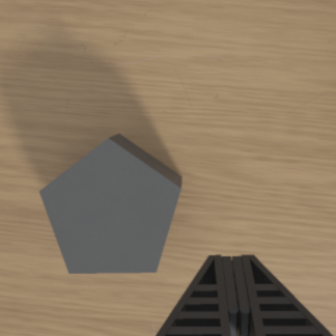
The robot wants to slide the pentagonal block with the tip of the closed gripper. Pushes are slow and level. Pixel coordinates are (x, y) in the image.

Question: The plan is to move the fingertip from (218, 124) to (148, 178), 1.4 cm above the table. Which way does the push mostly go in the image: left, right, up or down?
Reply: left

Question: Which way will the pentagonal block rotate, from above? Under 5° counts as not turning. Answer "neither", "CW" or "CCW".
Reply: neither
